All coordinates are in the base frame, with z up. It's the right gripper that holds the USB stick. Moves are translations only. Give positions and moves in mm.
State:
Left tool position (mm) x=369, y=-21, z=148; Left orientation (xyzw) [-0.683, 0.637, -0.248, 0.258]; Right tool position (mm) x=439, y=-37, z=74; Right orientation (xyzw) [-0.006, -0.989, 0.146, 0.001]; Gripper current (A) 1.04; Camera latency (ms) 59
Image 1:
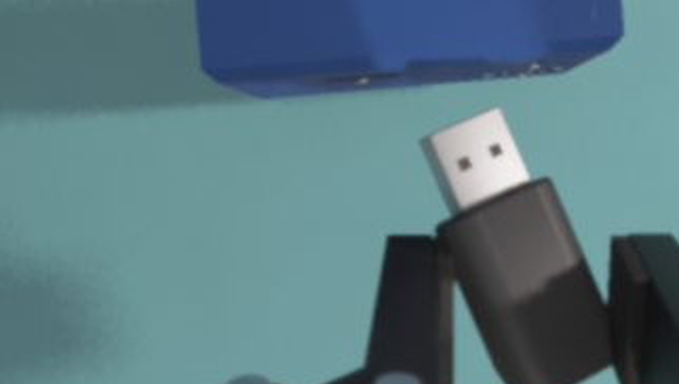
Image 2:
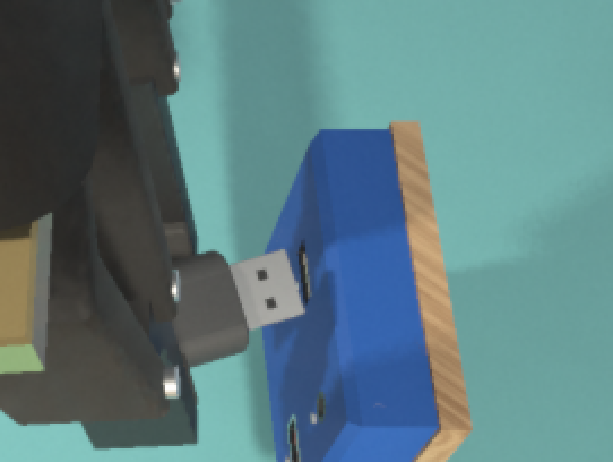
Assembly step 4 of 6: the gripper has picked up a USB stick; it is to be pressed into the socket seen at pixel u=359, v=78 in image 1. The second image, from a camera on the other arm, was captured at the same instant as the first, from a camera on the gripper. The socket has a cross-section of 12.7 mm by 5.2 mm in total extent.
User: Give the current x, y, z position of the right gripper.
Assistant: x=439, y=-37, z=74
